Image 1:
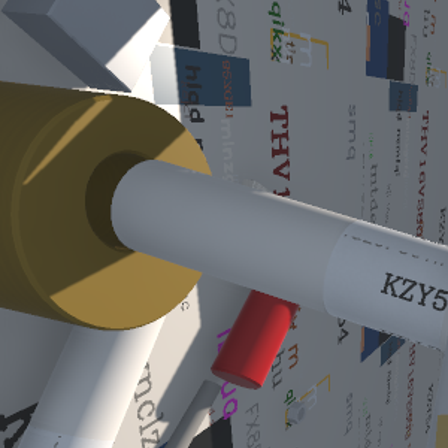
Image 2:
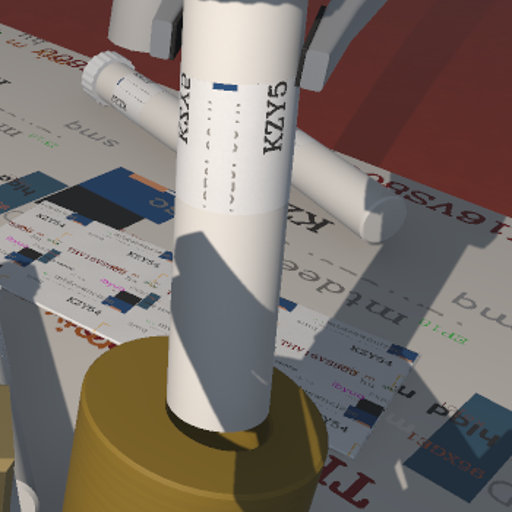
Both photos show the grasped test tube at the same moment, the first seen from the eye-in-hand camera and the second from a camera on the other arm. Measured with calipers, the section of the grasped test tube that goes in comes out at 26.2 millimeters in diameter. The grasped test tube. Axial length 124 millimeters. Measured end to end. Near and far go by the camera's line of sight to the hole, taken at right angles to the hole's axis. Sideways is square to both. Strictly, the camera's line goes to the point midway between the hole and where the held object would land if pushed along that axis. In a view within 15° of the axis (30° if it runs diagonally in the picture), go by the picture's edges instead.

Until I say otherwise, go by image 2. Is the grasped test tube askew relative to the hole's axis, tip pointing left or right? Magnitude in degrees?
right, 8°

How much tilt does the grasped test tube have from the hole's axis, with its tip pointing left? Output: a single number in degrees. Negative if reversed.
-8

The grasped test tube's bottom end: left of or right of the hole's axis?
left

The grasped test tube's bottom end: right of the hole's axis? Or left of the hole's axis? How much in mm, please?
left, 1.0 mm

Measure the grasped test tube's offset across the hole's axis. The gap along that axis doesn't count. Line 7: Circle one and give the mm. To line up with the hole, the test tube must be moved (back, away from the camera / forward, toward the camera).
Back, away from the camera, 1.1 mm

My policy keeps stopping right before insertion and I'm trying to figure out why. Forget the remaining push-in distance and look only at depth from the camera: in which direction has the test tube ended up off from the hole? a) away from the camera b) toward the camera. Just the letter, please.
b

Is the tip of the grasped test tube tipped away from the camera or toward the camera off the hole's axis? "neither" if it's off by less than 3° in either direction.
neither

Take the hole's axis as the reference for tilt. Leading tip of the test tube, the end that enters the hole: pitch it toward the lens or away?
Away
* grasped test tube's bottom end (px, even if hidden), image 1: (148, 205)
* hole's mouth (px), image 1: (132, 202)
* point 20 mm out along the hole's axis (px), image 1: (193, 212)
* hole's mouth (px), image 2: (218, 413)
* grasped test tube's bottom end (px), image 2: (217, 404)
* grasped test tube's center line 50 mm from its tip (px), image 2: (228, 236)
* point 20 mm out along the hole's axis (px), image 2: (233, 354)
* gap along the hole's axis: 3.7 mm
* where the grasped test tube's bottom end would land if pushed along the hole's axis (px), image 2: (214, 415)
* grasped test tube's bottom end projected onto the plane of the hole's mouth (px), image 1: (137, 203)

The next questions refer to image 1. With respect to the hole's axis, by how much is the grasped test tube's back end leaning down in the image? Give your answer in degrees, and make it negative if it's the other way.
7

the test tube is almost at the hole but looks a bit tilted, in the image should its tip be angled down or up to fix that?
its tip should be angled down.
